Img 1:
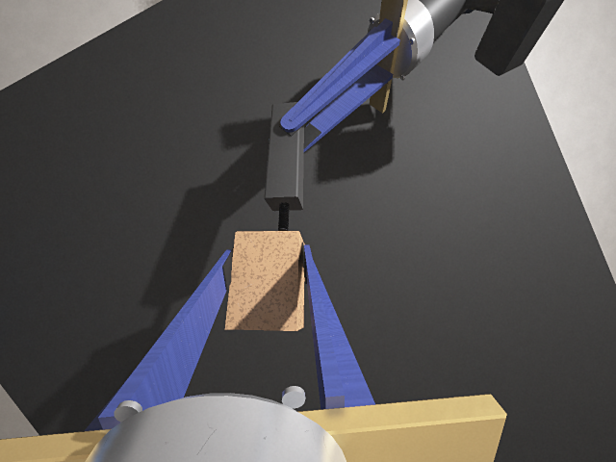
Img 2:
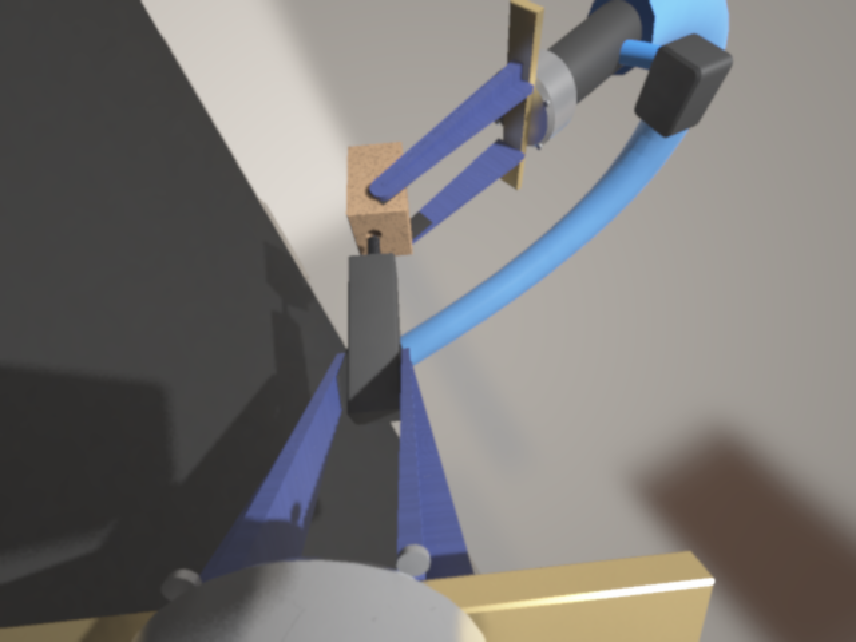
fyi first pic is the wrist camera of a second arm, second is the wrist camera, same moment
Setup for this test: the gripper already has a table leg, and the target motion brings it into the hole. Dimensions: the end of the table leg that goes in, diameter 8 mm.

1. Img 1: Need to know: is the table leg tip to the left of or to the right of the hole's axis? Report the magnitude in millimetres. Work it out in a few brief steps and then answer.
Tip at x=283, y=230, hole at x=277, y=240
Gap along the axis ≈ 7.2 mm
Pushed straight in, it lands at x=282, y=239
Its miss has a component of 4.9 px to the right
Scale that way ≈ 1.34 px/mm
Offset = 4.9 / 1.34 = 3.7 mm
Answer: 3.7 mm right
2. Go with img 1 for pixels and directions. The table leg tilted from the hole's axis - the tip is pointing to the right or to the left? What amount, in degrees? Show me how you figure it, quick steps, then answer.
Tip at x=283, y=230
50 mm back along its center line: x=285, y=172
If it were straight, that would be at x=285, y=172
The difference has a component of 0.0 px to the right
At about 1.23 px/mm, that's 0.0 / 1.23 = 0.0 mm
Its back end leans asin(0.0 / 50) = 0° that way
Answer: 0°
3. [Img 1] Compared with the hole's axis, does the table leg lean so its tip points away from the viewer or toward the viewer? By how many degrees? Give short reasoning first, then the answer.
Tip at x=283, y=230
50 mm back along its center line: x=285, y=172
If it were straight, that would be at x=285, y=172
The difference has a component of 0.0 px away from the viewer
At about 0.63 px/mm, that's 0.0 / 0.63 = 0.0 mm
Its back end leans asin(0.0 / 50) = 0° that way
Answer: 0°
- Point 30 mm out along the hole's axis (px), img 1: x=279, y=203
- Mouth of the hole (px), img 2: x=374, y=235
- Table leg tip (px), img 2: x=373, y=239
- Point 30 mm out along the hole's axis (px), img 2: x=375, y=273
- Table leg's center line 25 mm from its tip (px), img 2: x=374, y=272
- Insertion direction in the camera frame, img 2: [-0.09, -0.88, 0.47]
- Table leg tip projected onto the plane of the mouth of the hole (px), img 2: x=373, y=230
